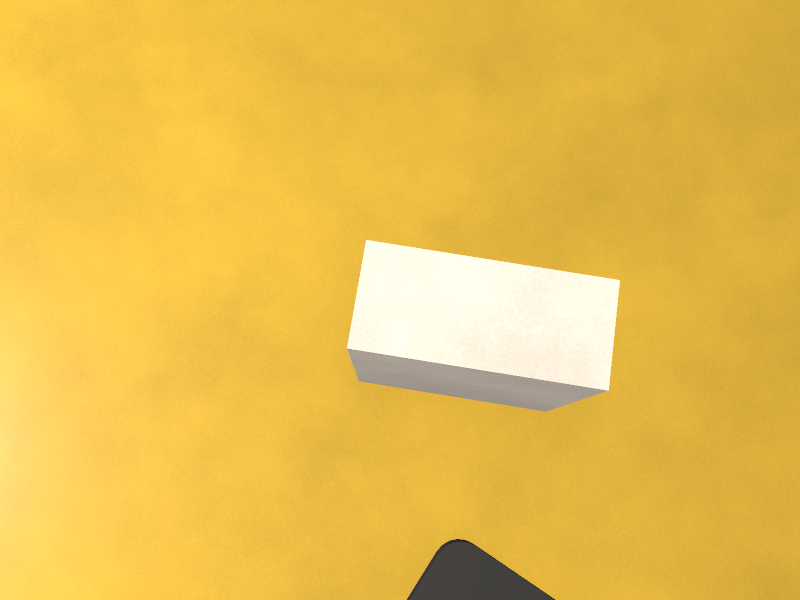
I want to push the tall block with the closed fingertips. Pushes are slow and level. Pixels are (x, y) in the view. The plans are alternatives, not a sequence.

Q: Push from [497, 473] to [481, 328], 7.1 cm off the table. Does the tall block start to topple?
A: Yes

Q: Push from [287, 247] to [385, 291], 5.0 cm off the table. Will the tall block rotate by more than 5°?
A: No.

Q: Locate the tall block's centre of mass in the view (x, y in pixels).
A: [469, 338]

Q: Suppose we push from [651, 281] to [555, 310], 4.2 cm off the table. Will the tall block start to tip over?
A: No
